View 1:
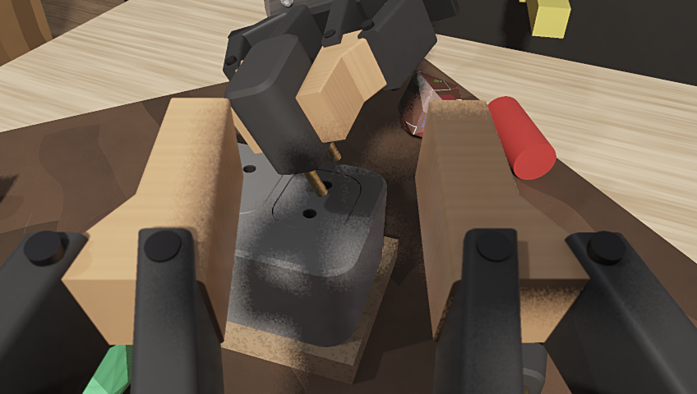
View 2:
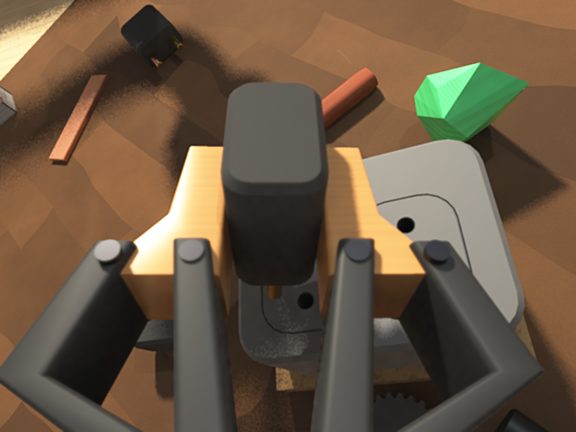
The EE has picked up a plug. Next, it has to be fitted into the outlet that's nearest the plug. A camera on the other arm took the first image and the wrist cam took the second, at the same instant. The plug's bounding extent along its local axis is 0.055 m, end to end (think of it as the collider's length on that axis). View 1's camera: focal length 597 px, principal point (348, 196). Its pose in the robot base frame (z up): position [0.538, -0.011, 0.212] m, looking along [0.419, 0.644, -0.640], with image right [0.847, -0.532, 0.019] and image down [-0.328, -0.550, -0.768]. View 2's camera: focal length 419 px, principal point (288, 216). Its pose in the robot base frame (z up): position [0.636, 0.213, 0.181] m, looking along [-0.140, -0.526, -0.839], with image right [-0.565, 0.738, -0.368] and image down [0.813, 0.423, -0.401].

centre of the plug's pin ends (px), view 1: (330, 176)
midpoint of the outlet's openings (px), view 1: (317, 198)
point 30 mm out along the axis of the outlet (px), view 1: (316, 137)
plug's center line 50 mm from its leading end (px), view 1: (266, 74)
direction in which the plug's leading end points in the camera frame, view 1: [0.41, 0.67, 0.62]
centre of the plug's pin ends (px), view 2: (274, 265)
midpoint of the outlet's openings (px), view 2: (303, 272)
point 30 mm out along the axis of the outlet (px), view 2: (266, 240)
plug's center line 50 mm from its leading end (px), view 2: (274, 146)
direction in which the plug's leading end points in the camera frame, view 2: [-0.03, 0.60, 0.80]
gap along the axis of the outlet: 12 mm
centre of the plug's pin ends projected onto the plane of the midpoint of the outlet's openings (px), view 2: (289, 276)
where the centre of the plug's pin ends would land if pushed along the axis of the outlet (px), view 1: (330, 200)
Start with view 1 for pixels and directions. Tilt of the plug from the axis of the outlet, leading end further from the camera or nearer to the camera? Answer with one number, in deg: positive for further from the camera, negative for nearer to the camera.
2
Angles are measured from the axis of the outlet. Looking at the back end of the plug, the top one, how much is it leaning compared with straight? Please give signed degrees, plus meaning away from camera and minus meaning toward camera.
-2°
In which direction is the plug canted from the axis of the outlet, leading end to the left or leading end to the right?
right
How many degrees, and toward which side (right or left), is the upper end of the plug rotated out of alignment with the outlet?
25° to the left
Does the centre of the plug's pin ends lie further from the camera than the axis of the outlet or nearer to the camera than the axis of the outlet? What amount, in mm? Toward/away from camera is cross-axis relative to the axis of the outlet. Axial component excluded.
nearer, 1 mm
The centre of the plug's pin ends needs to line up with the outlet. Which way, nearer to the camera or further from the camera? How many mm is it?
further, 1 mm
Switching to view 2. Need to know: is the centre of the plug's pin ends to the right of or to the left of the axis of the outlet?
left
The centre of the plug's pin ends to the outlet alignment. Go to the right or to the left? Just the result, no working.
right
